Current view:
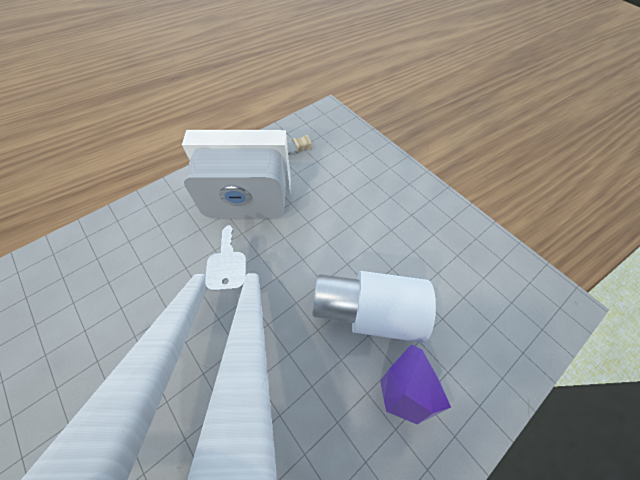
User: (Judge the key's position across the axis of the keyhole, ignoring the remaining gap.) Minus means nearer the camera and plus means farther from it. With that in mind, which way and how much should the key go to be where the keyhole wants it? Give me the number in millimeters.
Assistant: -2 mm
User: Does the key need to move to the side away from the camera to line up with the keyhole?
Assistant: No
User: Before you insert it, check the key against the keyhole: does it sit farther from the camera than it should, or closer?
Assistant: Farther
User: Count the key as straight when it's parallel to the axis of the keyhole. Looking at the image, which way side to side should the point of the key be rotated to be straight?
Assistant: Right
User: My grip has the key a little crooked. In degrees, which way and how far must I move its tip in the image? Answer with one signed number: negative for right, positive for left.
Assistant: -5°
